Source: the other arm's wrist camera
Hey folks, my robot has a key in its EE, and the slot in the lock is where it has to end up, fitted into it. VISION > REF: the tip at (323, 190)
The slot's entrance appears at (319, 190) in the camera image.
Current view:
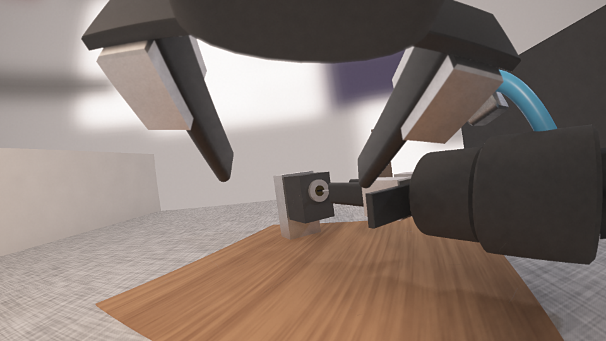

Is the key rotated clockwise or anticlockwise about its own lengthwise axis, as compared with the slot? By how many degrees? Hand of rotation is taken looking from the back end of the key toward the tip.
Can't tell exactly from this view: probably between 39° clockwise and 7° anticlockwise. I'd look again from closer, or from another side.
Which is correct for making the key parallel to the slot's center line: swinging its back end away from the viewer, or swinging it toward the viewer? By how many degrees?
Can't tell exactly from this view: probably between 8° toward and 26° away. I'd look again from closer, or from another side.
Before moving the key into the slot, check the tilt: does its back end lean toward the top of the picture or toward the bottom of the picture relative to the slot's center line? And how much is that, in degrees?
Unclear from this view: probably between 23° up and 6° down. I'd look again from closer, or from another side.
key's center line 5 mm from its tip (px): (326, 190)
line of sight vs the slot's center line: 32°
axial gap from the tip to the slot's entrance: 8.4 mm
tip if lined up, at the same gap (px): (323, 190)
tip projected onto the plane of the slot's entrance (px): (319, 190)
